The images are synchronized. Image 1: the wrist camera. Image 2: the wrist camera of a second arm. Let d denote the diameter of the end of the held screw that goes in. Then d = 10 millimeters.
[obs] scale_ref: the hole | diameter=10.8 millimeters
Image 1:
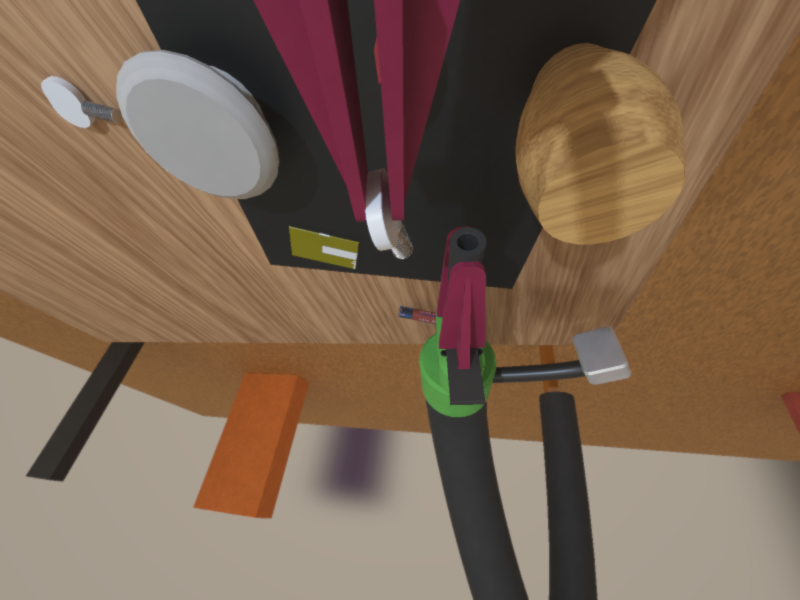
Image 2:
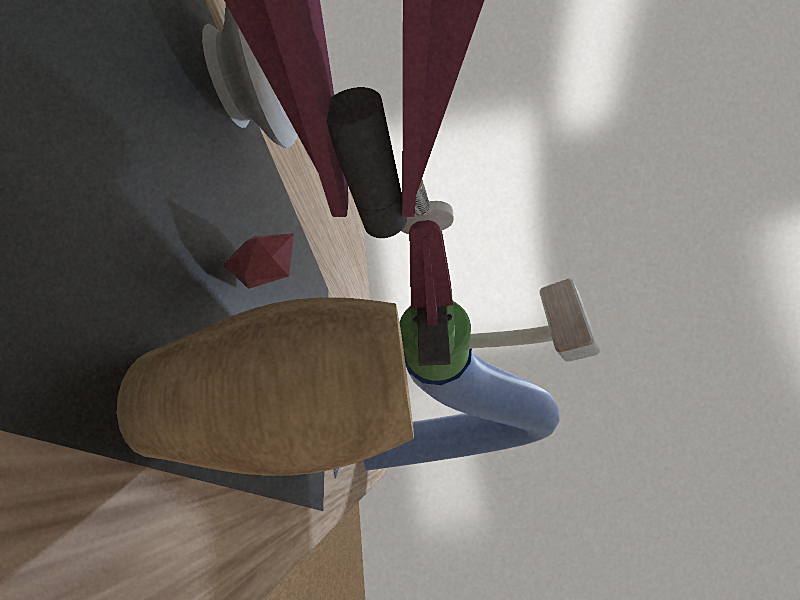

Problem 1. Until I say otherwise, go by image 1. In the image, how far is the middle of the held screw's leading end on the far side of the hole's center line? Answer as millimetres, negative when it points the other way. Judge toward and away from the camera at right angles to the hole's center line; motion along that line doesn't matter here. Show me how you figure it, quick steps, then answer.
Image 1: tip at [403, 250], hole at [467, 241]
Image 2: tip at [413, 184], hole at [385, 221]
Let g be the gap along the axis, d the offset away from image 1's camera, and s the offset to the right in image 1
s ≈ -31.8 mm
In image 1 it looks -6.7 mm out along the axis: 0.62 g + 0.78 d + 0.11 s = -6.7
In image 2 it looks -12.9 mm out along the axis: 0.7 g - 0.13 d + 0.7 s = -12.9
Solving: g = 11.0 mm, d = -12.8 mm
Answer: -12.8
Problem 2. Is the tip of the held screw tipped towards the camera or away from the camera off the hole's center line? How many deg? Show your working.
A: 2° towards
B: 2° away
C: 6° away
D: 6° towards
Tip at [403, 250]
30 mm back along its center line: [384, 211]
If it were straight, that would be at [396, 204]
The difference has a component of 5.5 px towards the camera
At about 1.9 px/mm, that's 5.5 / 1.9 = 2.9 mm
Its back end leans asin(2.9 / 30) = 6° that way, so its tip points away from the camera
Answer: C
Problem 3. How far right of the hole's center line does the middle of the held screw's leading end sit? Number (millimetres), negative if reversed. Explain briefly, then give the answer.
Tip at [403, 250], hole at [467, 241]
Gap along the axis ≈ 10.8 mm
Pushed straight in, it lands at [405, 262]
Its miss has a component of 62.6 px left
Scale that way ≈ 1.97 px/mm
Offset = 62.6 / 1.97 = 31.8 mm
Answer: -31.8
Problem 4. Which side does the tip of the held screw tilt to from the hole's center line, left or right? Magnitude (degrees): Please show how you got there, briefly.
Tip at [403, 250]
30 mm back along its center line: [384, 211]
If it were straight, that would be at [396, 204]
The difference has a component of 12.5 px left
At about 2.48 px/mm, that's 12.5 / 2.48 = 5.0 mm
Its back end leans asin(5.0 / 30) = 10° that way, so its tip points right
Answer: 10° right
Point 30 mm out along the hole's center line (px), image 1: [473, 198]
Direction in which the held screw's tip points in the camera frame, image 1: [0.27, 0.37, 0.89]
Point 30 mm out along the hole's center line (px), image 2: [397, 263]
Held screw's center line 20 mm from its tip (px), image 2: [421, 207]
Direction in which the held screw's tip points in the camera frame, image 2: [-0.25, -0.31, -0.92]
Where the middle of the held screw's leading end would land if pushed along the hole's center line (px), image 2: [410, 165]
